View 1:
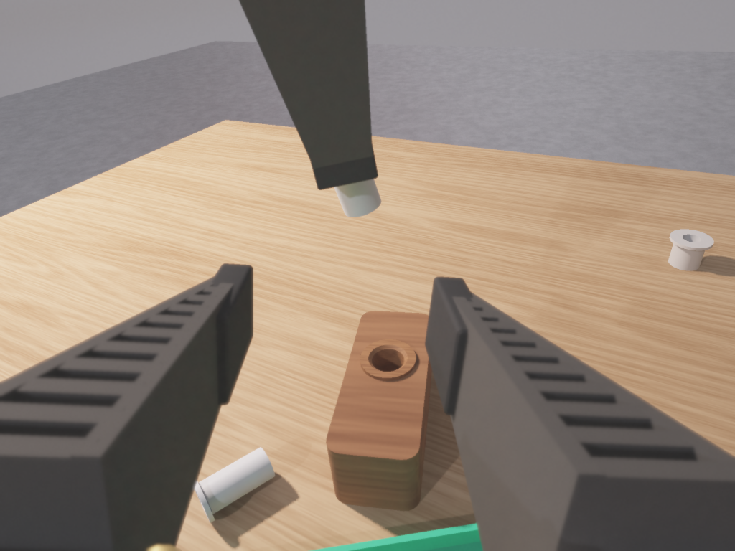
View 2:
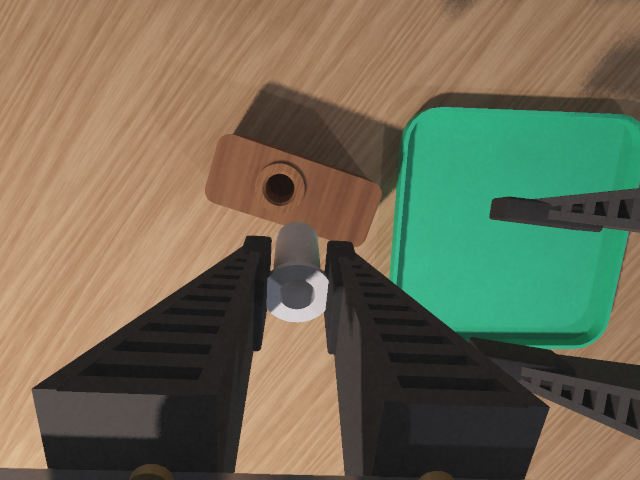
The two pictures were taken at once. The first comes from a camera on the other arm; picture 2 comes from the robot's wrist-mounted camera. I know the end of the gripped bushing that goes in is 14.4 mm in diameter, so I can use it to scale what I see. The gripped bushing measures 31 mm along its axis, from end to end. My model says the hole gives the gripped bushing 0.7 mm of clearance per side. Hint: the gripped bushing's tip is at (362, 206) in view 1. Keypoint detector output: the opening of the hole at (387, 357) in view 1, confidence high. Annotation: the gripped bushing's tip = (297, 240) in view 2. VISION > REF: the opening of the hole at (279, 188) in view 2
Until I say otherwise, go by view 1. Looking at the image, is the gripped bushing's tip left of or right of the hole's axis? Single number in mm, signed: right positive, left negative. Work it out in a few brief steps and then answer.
Tip at (362, 206), hole at (387, 357)
Gap along the axis ≈ 85.2 mm
Pushed straight in, it lands at (376, 373)
Its miss has a component of 12.5 px left
Scale that way ≈ 2.13 px/mm
Offset = 12.5 / 2.13 = 5.9 mm
Answer: -5.9

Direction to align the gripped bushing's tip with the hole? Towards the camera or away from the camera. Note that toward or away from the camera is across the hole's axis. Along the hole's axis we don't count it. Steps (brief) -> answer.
Tip at (362, 206), hole at (387, 357)
Gap along the axis ≈ 85.2 mm
Pushed straight in, it lands at (376, 373)
Its miss has a component of 15.3 px towards the camera
Scale that way ≈ 1.5 px/mm
Offset = 15.3 / 1.5 = 10.2 mm
Answer: away

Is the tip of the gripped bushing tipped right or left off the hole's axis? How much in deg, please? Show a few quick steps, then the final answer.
Tip at (362, 206)
10 mm back along its center line: (354, 182)
If it were straight, that would be at (360, 181)
The difference has a component of 6.8 px left
At about 2.8 px/mm, that's 6.8 / 2.8 = 2.4 mm
Its rear end leans asin(2.4 / 10) = 14° that way, so its tip points right
Answer: 14° right
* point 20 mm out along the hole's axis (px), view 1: (385, 325)
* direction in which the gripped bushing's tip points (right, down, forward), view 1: [0.31, 0.77, 0.55]
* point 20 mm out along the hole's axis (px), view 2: (278, 193)
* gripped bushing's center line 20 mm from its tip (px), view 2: (297, 272)
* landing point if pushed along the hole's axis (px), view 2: (297, 201)
